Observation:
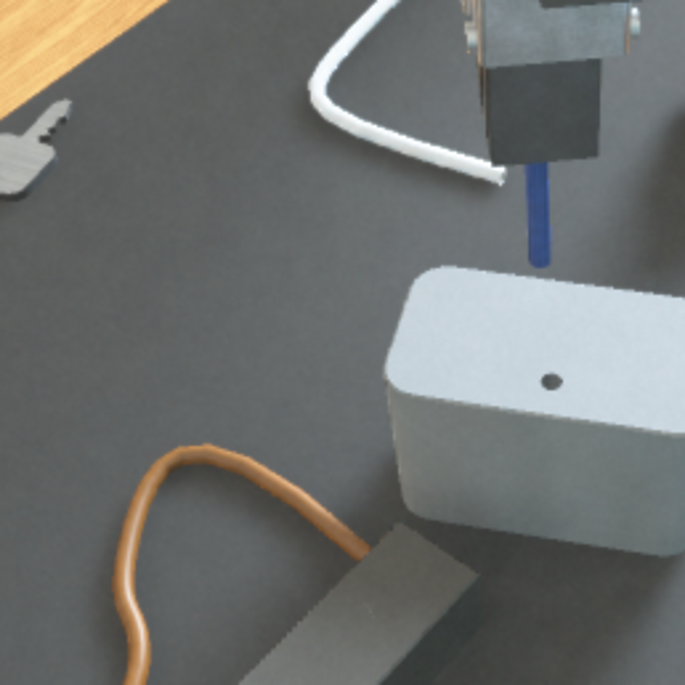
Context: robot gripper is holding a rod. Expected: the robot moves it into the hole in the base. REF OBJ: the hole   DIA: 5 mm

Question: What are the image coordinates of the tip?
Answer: (540, 260)

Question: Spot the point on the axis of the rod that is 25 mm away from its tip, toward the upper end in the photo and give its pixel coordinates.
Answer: (536, 164)

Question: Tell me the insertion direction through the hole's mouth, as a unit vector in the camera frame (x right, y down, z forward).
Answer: [0.00, 0.63, 0.78]

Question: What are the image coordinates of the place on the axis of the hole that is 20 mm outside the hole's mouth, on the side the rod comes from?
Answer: (551, 324)

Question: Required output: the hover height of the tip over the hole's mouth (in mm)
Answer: 40 mm

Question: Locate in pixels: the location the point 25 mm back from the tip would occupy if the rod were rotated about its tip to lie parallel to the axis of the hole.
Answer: (539, 169)

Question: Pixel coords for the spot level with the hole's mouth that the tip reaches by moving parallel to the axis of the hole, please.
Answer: (540, 383)

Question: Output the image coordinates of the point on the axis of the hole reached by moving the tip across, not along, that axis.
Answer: (551, 259)

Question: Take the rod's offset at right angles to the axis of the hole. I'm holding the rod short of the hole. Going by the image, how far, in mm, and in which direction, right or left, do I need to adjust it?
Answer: 2 mm, right

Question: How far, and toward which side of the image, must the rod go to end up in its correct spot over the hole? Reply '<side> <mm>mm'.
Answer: right 2mm

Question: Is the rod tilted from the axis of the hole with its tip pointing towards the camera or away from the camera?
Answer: Towards

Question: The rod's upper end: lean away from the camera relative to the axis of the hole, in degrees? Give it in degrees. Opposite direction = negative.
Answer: 3.1

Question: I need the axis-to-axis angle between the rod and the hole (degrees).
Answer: 3.3°
